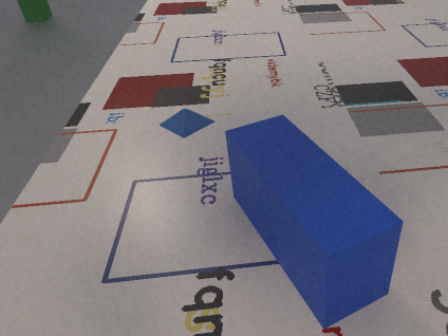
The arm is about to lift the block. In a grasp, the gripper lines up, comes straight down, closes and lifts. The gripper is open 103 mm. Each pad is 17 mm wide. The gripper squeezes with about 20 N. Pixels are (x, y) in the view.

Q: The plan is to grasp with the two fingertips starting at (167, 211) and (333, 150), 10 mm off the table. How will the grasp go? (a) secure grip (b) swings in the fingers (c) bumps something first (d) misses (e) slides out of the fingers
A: a
